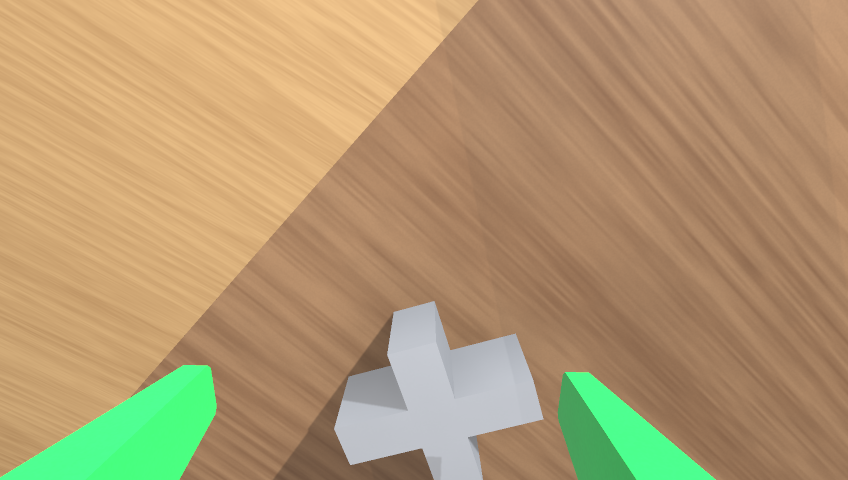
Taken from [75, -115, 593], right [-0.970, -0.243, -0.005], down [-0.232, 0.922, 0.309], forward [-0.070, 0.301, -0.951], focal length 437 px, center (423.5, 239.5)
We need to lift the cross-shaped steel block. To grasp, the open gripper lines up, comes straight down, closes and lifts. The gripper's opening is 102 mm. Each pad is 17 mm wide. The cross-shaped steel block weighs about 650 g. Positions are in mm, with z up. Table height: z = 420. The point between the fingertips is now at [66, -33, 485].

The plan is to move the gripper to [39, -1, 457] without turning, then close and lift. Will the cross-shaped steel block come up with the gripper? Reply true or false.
false

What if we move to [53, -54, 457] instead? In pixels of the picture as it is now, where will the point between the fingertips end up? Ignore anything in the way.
[444, 296]
